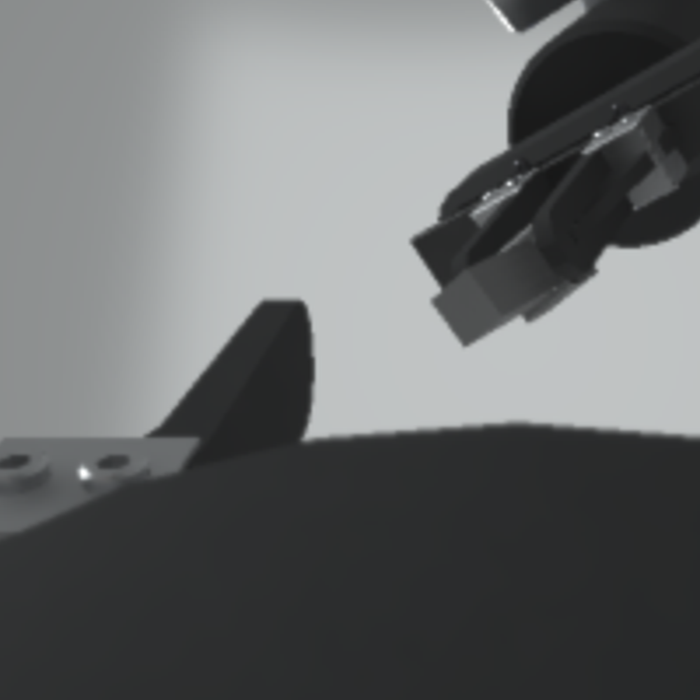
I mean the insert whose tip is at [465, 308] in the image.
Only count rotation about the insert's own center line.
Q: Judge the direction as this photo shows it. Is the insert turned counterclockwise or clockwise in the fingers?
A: Counterclockwise

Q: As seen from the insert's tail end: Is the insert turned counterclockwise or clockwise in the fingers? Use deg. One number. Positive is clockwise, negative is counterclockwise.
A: 12
